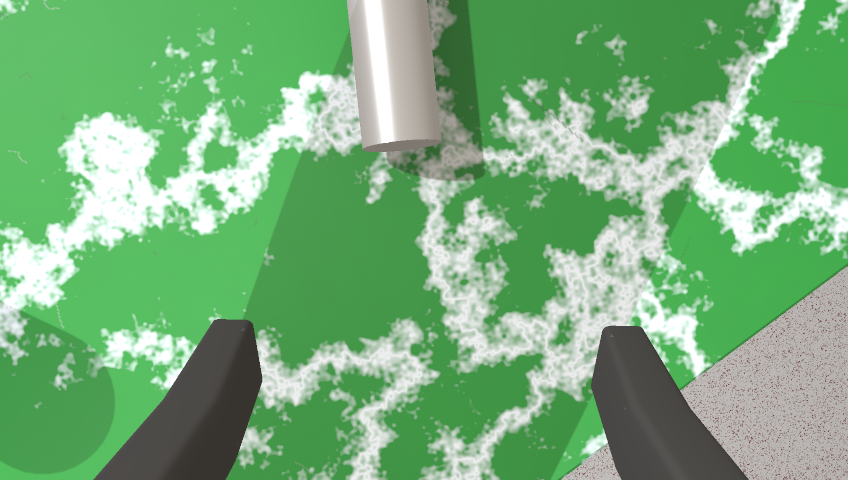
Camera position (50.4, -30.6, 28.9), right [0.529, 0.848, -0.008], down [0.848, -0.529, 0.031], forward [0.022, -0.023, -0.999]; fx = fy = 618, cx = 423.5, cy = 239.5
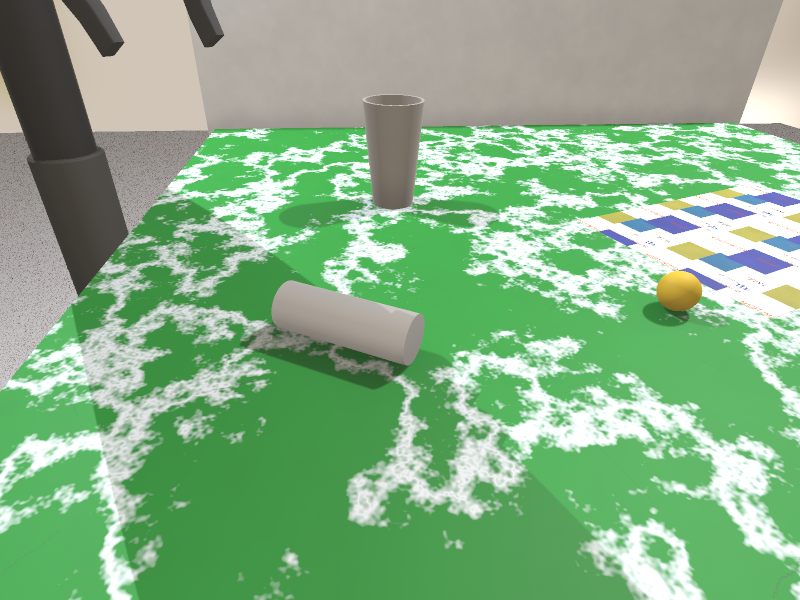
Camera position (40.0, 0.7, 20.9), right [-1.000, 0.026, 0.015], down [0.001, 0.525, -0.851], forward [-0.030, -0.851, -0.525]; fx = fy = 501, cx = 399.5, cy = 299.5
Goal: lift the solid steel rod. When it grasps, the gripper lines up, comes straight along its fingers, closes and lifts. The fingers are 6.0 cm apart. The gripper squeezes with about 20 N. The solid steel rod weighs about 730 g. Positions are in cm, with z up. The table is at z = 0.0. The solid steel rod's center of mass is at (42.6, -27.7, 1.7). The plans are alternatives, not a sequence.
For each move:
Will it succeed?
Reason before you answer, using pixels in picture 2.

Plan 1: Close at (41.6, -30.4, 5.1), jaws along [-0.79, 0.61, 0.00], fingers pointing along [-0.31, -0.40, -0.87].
Open fingertips: (330, 246) and (397, 271)
Their height above the table: 5.1 cm
Way in: clear.
Between the pads: nothing. They close 2.5 cm to the side of it.
Answer: No

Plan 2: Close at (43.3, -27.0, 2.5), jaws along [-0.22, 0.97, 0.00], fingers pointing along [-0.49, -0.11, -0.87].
Open fingertips: (329, 293) and (342, 343)
Their height above the table: 2.5 cm
Way in: a finger hits the solid steel rod at (309, 285).
Answer: No
